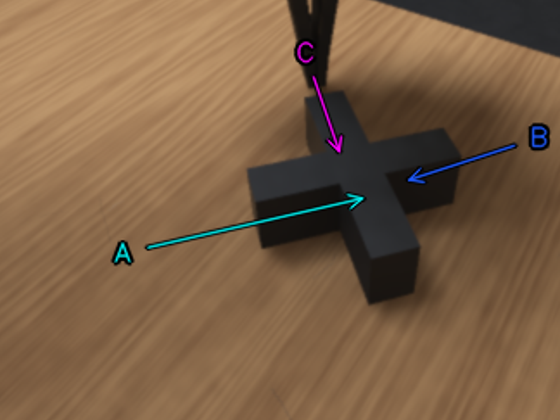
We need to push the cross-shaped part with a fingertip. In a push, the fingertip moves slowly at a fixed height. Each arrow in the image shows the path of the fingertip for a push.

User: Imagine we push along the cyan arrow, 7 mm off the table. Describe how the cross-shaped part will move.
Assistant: It slides along with almost no turn.
